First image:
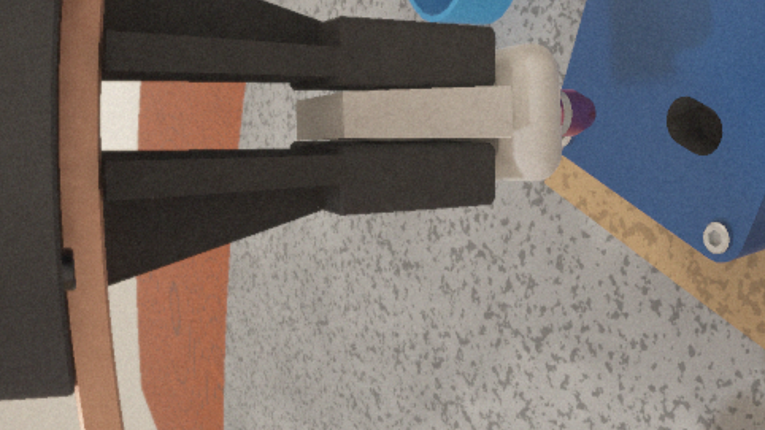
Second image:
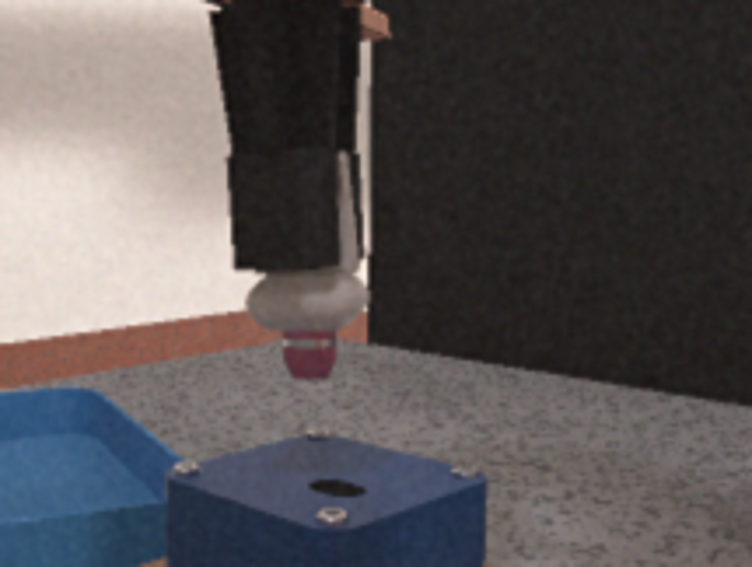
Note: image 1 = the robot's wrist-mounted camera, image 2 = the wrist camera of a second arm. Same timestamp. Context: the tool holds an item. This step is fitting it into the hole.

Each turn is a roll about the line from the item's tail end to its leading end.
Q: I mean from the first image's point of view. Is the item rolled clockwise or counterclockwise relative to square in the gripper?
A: counterclockwise

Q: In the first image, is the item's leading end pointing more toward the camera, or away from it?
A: away

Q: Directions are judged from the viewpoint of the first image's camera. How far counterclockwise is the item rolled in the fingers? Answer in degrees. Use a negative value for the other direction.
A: 3
